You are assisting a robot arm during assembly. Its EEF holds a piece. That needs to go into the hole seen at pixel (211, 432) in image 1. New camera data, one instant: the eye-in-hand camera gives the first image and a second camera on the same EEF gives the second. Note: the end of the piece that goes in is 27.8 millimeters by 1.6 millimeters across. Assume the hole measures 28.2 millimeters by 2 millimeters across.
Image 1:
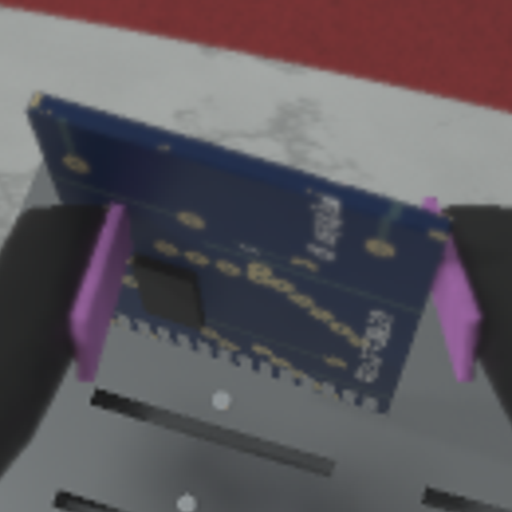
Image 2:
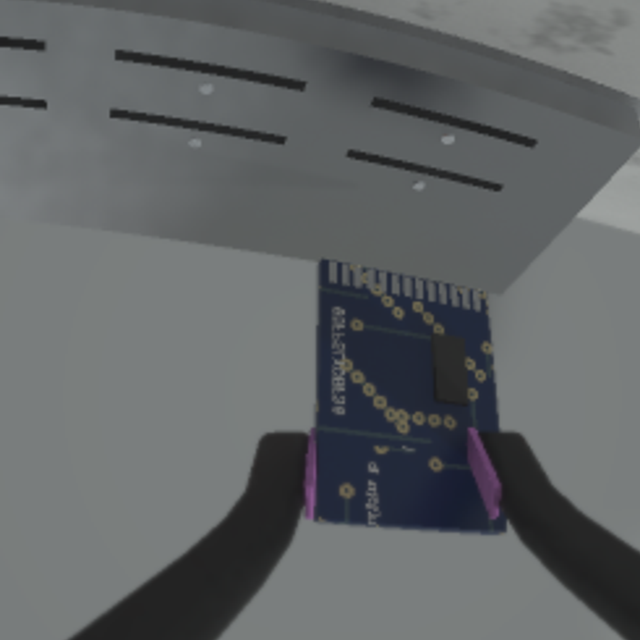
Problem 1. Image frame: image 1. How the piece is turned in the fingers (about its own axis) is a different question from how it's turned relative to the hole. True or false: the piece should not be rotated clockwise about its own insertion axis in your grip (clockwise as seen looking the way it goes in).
True
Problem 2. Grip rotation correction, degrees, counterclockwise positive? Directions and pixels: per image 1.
+19°
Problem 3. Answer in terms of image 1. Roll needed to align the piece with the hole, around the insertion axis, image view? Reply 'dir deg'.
ccw 2
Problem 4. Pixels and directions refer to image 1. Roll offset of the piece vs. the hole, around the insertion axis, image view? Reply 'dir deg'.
cw 2
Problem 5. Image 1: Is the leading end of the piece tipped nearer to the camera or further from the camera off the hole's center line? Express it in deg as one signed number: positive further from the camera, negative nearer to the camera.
0
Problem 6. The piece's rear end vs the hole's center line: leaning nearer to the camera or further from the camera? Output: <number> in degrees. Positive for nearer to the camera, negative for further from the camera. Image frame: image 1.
0
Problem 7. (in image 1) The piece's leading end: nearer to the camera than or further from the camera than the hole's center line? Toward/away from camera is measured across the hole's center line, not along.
further
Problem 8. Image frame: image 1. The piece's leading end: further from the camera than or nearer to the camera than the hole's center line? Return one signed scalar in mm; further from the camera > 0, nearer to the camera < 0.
1
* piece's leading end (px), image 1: (247, 361)
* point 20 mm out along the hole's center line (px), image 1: (199, 379)
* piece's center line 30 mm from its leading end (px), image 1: (237, 223)
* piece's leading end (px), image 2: (405, 277)
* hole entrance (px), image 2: (427, 170)
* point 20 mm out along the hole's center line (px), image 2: (435, 269)
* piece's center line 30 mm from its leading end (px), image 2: (413, 463)
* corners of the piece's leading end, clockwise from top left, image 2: (321, 257), (486, 291), (481, 296), (317, 263)
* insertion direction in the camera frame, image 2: [0.00, -0.92, 0.40]
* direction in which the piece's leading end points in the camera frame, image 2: [0.00, -0.92, 0.40]
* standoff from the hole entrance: 20 mm
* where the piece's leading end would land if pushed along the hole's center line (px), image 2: (399, 176)
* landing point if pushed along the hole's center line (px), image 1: (252, 418)
